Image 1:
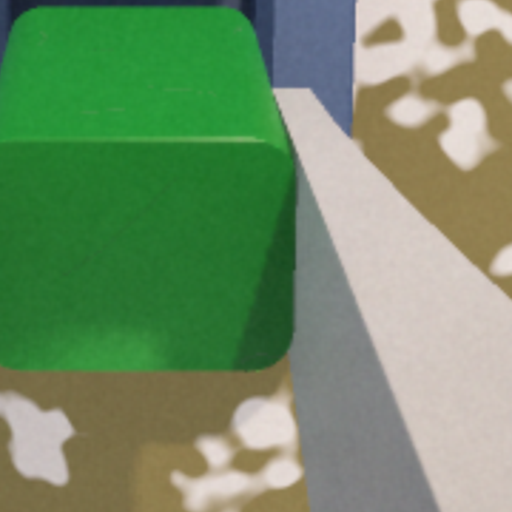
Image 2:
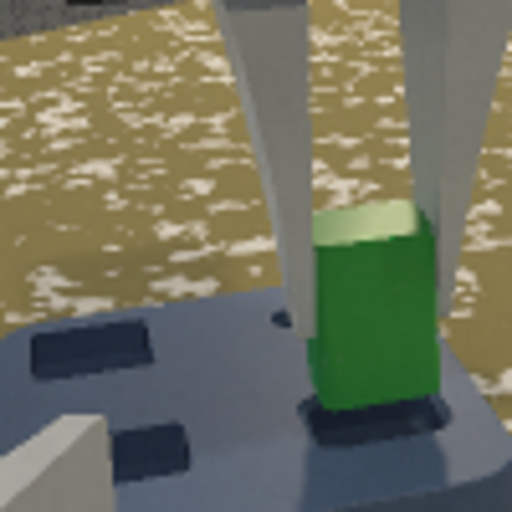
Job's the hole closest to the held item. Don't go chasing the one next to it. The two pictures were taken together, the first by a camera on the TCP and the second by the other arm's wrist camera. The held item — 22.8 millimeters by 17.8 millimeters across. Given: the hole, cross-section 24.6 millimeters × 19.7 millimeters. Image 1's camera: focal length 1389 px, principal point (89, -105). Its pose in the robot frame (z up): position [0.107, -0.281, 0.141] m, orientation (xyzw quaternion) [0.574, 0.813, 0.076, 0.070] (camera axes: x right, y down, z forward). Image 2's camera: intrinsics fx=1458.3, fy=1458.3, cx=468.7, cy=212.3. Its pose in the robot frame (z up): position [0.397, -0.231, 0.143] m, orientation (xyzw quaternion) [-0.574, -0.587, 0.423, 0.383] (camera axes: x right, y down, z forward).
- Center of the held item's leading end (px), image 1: (132, 98)
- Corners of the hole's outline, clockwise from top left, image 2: (301, 400), (422, 380), (450, 424), (321, 447)
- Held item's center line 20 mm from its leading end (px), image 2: (368, 285)
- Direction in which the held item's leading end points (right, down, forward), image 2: [0.04, 0.94, 0.35]
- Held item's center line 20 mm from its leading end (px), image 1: (133, 185)
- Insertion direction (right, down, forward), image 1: [0.03, -0.20, 0.98]
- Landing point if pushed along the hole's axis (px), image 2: (376, 415)
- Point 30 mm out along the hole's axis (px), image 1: (131, 184)
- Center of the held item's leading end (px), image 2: (374, 382)
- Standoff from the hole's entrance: 7 mm
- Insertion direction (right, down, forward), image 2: [0.04, 0.94, 0.35]
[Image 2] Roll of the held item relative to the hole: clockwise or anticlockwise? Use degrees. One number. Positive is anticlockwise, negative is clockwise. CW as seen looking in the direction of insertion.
0
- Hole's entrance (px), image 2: (374, 412)
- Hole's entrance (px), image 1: (130, 60)
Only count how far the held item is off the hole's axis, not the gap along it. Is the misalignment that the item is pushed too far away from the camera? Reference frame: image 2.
No
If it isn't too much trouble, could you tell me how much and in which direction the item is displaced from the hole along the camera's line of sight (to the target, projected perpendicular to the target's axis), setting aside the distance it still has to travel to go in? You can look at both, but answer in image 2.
1 mm toward the camera
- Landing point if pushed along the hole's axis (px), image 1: (132, 73)
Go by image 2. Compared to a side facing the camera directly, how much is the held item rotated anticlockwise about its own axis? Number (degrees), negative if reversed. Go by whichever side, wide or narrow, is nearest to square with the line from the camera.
12
